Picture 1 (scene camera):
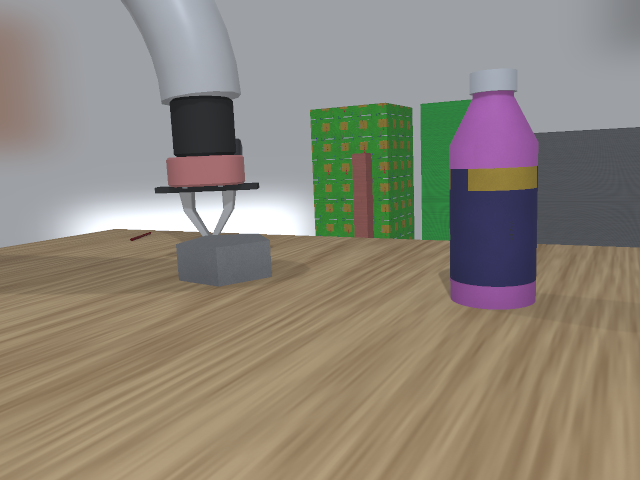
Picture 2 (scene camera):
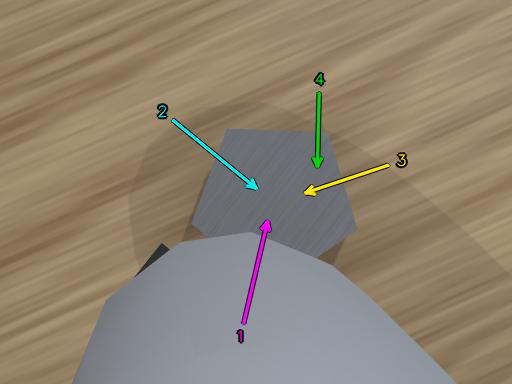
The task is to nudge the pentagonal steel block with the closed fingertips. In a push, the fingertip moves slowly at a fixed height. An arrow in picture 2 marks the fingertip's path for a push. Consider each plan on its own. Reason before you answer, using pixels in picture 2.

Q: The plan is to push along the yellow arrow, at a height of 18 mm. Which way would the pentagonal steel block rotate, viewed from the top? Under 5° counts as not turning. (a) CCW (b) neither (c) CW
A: Center of mass: (274, 202)
Path: (387, 165) to (305, 192)
The line of the push goes through the center of mass.
That leaves almost no lever to turn it.
Answer: b

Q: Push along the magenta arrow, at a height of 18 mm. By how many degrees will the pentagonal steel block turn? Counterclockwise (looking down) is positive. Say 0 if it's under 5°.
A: Center of mass: (274, 202)
Path: (243, 323) to (267, 221)
Looking along the push, its line passes 1 mm left of the center of mass.
That leaves almost no lever to turn it.
Answer: 0
